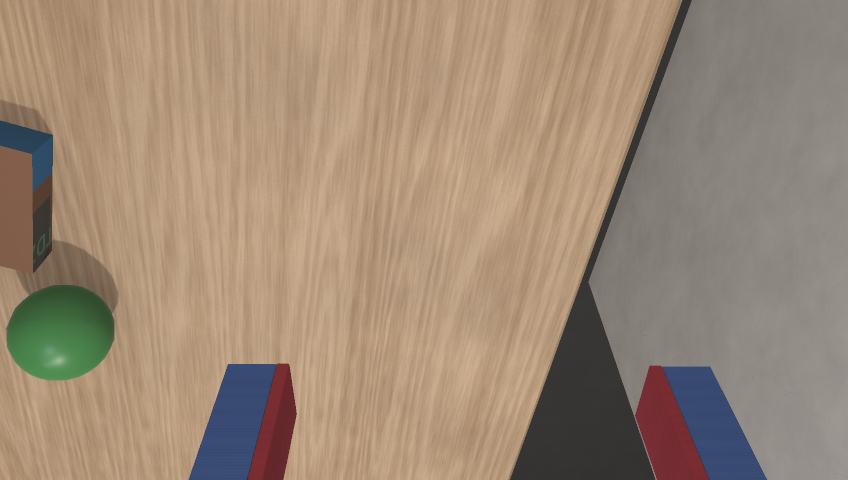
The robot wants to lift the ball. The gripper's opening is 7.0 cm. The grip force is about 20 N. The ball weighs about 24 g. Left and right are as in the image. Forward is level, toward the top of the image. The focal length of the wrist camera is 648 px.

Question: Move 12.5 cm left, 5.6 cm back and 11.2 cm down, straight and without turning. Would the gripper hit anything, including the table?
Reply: No

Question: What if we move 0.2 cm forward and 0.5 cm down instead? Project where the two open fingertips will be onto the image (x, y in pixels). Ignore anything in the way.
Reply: [296, 365] and [636, 367]

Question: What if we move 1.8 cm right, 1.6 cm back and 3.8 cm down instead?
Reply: [391, 320] and [656, 322]
